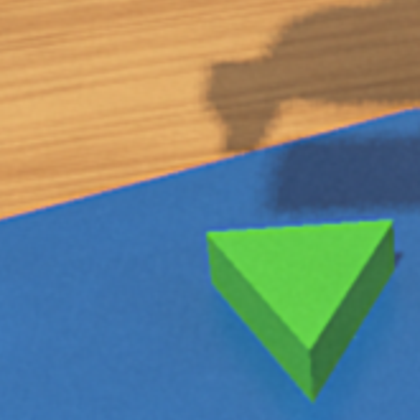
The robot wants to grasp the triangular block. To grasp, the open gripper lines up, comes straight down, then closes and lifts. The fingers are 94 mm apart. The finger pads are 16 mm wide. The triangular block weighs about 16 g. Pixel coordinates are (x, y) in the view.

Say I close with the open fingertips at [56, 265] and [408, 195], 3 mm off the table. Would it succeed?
No.
